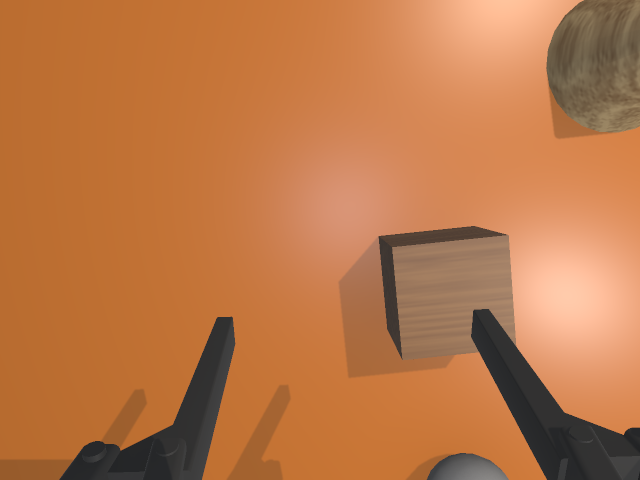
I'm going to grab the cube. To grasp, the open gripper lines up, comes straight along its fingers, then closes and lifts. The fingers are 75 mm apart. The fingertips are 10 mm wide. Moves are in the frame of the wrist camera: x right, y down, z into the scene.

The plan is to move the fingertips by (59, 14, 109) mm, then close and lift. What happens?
It's held firmly, and lifts cleanly.

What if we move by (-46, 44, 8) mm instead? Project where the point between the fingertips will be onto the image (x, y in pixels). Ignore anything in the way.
(212, 457)

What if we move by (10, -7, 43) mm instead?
(372, 290)

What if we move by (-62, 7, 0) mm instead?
(156, 348)

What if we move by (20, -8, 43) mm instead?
(395, 290)

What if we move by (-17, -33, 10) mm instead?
(299, 224)

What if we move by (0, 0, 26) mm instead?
(348, 315)

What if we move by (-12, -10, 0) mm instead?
(315, 294)

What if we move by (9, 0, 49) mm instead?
(368, 307)
